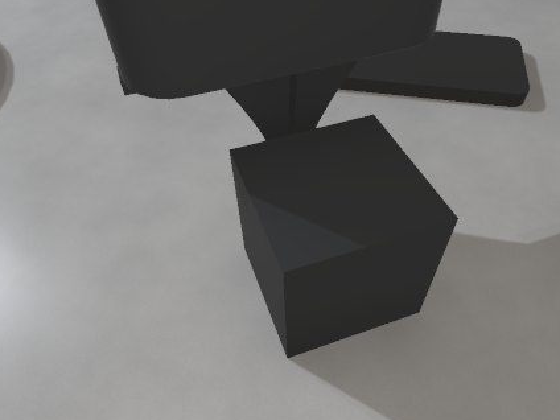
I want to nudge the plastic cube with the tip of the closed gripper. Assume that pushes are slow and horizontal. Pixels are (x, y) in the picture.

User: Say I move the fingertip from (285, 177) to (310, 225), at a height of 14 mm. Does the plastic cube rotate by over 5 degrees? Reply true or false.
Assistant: false
